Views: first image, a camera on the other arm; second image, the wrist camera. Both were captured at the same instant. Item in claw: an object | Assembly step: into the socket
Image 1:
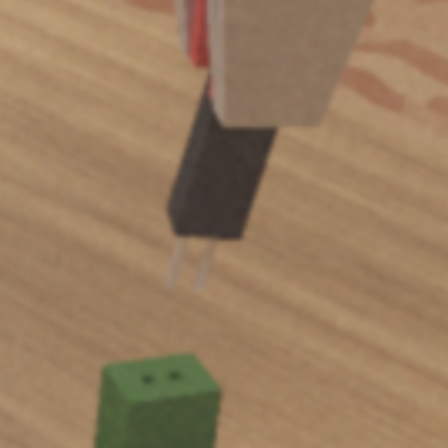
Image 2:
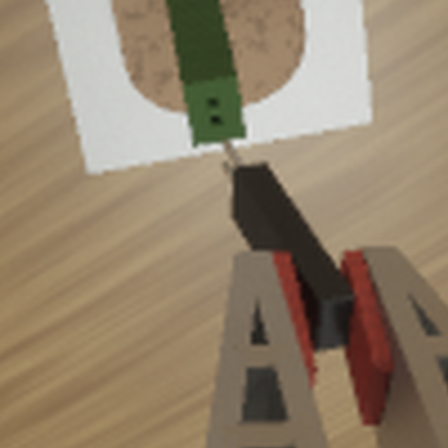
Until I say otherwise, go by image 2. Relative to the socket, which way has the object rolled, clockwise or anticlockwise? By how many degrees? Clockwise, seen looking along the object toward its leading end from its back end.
Hard to tell from this view: somewhere between 22.0 deg clockwise and 8.0 deg anticlockwise. I'd look again from closer, or from another side.
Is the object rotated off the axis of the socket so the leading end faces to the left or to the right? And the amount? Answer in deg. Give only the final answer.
12.8 deg left
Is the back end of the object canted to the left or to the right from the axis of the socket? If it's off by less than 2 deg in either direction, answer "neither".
right
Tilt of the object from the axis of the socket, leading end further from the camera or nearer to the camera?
further
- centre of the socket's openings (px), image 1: (162, 376)
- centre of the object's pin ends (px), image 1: (183, 287)
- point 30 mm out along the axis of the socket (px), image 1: (198, 63)
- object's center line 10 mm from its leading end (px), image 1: (212, 197)
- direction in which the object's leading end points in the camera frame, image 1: [-0.23, 0.87, 0.44]
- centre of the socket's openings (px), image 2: (215, 112)
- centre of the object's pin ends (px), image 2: (225, 153)
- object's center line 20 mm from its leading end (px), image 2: (295, 262)
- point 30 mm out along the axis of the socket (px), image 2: (253, 299)
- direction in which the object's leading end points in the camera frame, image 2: [-0.25, -0.48, 0.84]
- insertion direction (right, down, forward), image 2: [-0.04, -0.58, 0.81]
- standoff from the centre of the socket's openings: 8.7 mm
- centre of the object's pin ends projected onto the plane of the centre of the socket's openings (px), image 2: (214, 105)
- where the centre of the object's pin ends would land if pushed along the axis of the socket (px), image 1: (172, 376)
